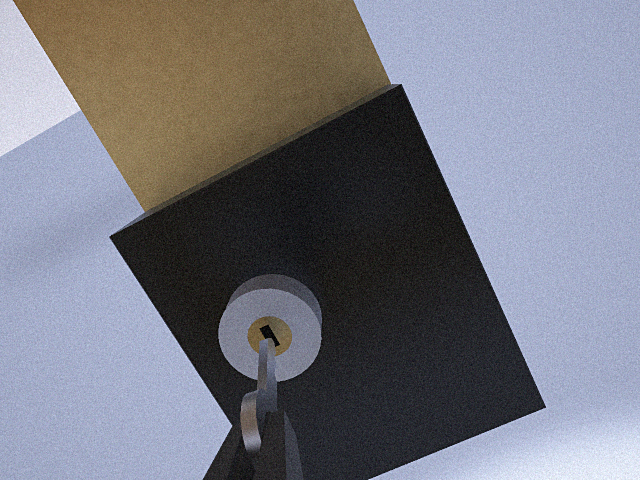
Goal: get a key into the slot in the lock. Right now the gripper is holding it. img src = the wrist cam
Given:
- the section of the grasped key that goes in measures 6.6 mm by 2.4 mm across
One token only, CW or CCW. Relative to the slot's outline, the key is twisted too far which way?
CW

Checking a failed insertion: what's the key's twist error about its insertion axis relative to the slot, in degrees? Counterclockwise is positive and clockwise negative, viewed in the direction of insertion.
-6°

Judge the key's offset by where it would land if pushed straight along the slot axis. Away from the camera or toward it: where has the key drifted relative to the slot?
Away from it

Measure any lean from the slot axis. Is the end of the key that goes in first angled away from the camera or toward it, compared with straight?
toward

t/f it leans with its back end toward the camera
false

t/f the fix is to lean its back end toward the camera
true

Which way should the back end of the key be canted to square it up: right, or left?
It should be canted left.

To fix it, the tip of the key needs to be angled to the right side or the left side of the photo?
It needs to be angled to the right side.
